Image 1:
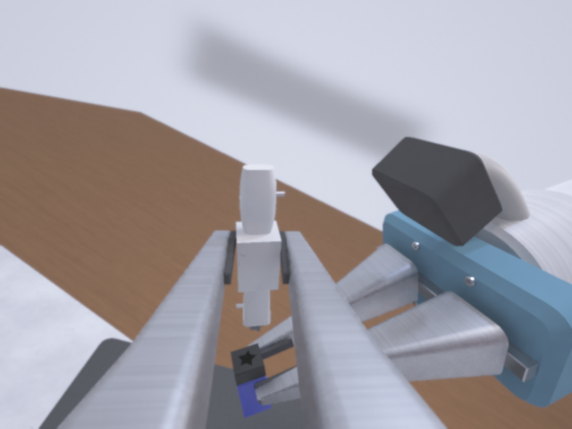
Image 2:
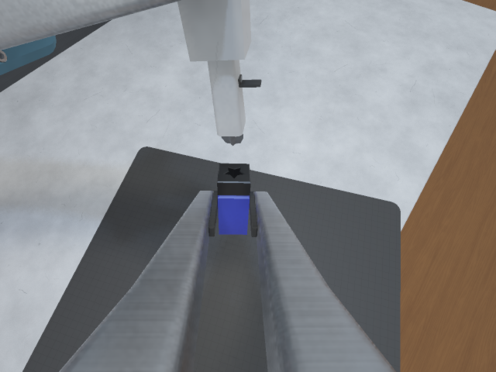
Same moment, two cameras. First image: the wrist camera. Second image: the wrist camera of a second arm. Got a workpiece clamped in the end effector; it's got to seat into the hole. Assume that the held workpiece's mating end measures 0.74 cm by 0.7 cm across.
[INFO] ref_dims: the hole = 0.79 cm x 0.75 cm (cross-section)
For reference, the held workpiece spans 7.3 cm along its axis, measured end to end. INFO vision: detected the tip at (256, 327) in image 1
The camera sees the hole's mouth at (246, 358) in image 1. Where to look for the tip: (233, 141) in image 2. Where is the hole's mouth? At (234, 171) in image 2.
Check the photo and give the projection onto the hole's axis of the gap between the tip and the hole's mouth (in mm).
17.2 mm

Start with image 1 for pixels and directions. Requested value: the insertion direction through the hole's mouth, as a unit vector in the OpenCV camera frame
[0.09, 0.90, 0.42]

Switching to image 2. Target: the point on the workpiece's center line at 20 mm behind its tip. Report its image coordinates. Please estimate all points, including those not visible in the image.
(226, 82)

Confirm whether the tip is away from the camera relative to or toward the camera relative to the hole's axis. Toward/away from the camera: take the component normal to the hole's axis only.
Toward

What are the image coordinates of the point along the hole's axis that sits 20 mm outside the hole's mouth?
(235, 125)

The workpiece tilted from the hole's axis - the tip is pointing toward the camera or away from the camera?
Away

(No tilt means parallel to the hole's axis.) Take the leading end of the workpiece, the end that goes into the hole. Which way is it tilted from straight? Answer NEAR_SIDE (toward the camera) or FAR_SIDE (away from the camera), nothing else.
FAR_SIDE

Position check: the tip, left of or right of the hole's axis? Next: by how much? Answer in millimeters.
Left, 0.4 mm

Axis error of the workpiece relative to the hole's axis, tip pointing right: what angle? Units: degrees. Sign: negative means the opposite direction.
7

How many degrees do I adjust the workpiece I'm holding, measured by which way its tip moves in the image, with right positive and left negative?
-7°

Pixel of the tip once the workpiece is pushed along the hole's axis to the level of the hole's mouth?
(233, 181)

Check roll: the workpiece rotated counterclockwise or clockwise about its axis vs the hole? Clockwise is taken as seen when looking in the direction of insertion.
Clockwise

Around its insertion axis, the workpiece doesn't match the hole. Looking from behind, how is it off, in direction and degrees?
Clockwise by 9°

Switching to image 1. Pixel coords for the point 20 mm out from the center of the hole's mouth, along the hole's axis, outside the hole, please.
(240, 326)

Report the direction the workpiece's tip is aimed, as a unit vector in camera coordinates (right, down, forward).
[-0.05, 0.87, 0.49]

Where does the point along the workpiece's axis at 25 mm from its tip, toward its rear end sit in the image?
(256, 284)

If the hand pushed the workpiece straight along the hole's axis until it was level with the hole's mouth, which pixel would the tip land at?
(261, 354)

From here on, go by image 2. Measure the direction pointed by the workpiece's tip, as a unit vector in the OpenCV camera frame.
[0.07, 0.71, 0.70]

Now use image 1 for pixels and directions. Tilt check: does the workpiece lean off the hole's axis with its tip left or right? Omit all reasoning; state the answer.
Left

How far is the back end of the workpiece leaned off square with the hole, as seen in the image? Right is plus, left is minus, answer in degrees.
7°

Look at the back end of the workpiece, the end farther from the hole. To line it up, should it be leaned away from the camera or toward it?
Away
